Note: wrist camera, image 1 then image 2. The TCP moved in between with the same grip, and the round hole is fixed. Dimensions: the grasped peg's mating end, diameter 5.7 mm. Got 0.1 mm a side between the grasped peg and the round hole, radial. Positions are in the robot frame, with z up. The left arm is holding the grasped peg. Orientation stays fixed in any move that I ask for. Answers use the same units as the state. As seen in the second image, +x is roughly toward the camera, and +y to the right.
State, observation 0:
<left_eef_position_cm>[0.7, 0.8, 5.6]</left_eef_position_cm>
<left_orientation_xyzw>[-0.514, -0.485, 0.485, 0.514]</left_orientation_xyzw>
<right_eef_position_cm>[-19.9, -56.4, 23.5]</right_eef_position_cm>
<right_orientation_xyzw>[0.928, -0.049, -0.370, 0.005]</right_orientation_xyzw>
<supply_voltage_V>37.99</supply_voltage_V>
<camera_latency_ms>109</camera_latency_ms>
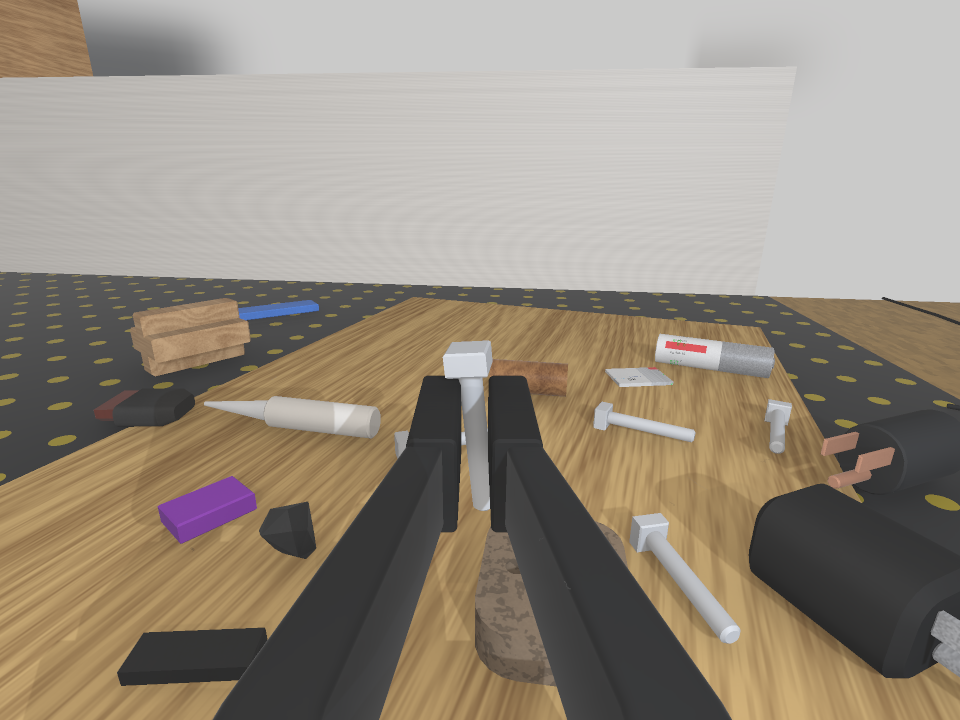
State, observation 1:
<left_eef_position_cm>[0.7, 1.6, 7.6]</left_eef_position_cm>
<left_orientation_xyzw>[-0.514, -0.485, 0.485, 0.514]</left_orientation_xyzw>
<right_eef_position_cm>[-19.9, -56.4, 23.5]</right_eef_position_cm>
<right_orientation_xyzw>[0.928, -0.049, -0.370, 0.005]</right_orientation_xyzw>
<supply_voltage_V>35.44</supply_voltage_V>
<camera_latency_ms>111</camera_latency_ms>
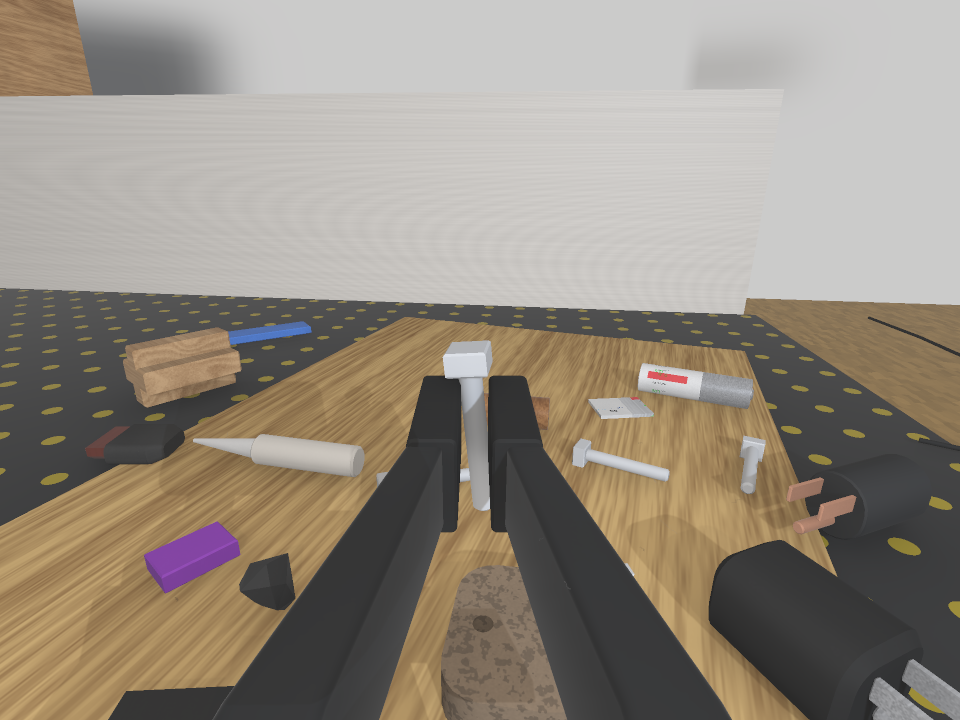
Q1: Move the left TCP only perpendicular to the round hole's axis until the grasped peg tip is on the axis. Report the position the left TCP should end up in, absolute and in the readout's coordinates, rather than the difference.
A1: [0.9, 1.6, 7.6]
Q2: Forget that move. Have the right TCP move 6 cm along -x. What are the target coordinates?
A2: [-25.9, -56.4, 23.5]
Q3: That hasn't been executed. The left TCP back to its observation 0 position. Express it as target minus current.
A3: [0.0, -0.8, -2.0]
